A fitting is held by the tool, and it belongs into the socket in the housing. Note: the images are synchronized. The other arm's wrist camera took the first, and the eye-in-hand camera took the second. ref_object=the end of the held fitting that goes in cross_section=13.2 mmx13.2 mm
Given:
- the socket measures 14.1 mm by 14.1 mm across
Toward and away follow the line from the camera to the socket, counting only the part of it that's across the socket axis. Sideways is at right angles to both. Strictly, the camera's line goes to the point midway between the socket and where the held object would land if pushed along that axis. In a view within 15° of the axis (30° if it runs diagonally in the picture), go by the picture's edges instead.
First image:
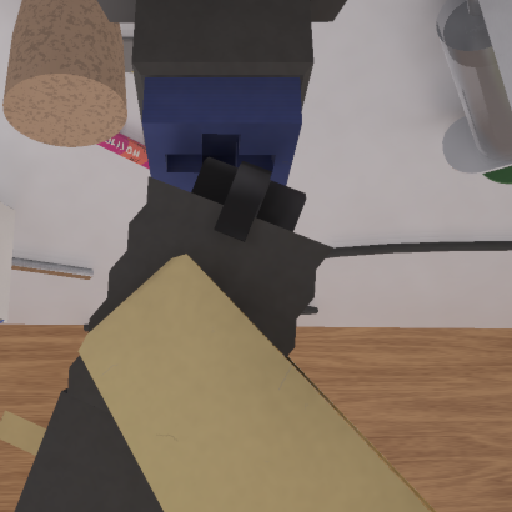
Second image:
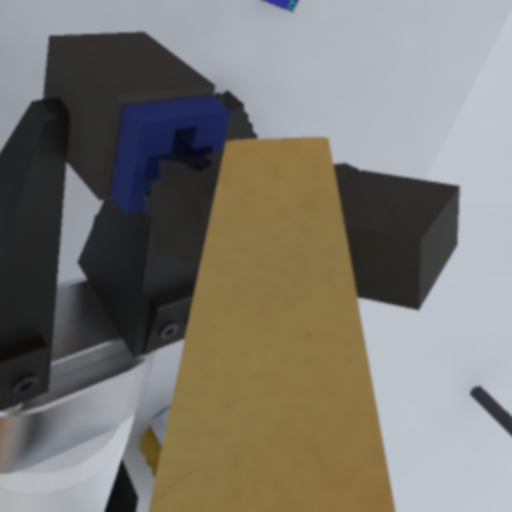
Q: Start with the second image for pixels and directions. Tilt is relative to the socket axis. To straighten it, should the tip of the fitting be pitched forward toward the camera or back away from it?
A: The tip should be pitched back away from the camera.
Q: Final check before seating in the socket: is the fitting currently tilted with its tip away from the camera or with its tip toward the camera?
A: It is tilted with its tip 3° toward the camera.
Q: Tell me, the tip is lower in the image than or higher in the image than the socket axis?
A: lower
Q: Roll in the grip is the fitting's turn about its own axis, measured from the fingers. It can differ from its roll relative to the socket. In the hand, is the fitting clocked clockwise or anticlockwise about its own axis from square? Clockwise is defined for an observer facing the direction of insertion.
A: clockwise
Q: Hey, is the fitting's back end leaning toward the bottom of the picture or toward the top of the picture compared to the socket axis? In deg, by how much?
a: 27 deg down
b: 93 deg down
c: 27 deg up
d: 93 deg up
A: c
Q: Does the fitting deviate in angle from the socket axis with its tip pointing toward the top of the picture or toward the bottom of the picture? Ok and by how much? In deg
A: down, 27 deg
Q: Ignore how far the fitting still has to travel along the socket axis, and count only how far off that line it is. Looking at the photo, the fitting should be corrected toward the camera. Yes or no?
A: No
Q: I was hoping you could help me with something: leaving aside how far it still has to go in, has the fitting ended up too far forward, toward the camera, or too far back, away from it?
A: forward
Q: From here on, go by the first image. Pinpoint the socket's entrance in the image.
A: (219, 163)
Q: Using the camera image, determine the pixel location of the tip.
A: (256, 177)
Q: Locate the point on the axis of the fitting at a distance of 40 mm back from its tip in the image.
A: (132, 484)
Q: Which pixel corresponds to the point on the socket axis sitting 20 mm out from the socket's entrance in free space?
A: (219, 310)
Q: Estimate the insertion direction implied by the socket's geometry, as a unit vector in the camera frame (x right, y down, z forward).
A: [0.03, -0.92, 0.38]
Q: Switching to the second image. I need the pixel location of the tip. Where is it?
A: (167, 191)
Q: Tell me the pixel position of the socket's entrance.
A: (179, 161)
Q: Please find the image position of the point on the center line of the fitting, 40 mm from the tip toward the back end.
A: (383, 232)
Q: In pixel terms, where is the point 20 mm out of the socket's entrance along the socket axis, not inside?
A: (244, 222)
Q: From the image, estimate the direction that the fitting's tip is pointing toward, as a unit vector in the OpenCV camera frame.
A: [-0.89, -0.08, 0.45]
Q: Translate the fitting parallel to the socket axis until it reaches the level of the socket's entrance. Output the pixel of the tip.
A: (156, 180)
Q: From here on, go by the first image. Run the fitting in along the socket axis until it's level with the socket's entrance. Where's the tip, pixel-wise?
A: (255, 151)
